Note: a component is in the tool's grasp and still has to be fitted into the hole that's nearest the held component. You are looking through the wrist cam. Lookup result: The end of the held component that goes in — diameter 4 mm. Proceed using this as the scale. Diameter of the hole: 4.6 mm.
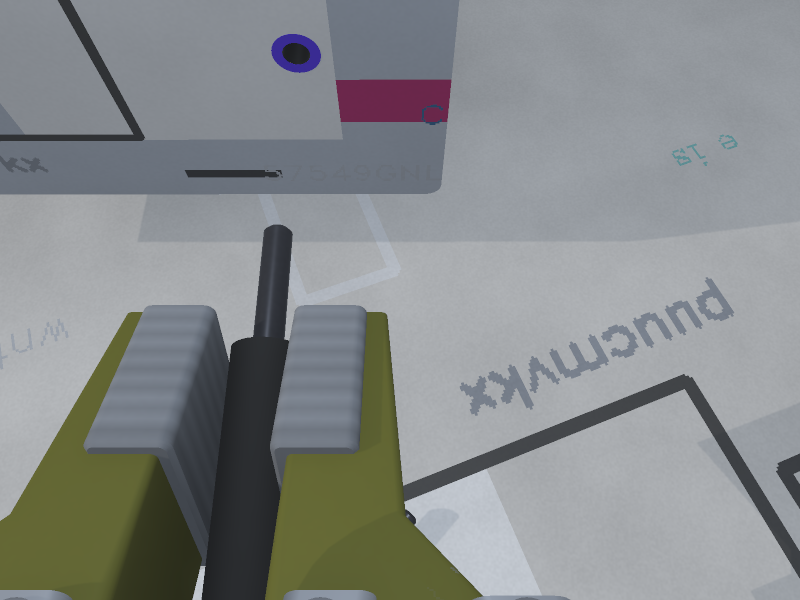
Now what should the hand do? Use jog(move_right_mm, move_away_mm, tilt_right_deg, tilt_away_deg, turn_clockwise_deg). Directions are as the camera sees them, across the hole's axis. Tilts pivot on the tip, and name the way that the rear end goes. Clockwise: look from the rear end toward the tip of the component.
jog(0.1, 0.0, 0, 0, 0)
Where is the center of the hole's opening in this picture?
(296, 53)
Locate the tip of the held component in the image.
(278, 229)
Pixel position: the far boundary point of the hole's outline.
(295, 64)
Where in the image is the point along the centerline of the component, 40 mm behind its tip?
(251, 532)
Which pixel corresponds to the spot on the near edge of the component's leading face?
(279, 224)
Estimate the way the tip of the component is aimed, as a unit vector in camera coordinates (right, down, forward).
[-0.01, -0.90, 0.43]
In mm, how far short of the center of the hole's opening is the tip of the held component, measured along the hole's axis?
33.7 mm
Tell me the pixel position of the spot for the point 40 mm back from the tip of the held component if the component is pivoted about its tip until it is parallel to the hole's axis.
(249, 532)
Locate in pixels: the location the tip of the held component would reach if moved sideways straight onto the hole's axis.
(279, 229)
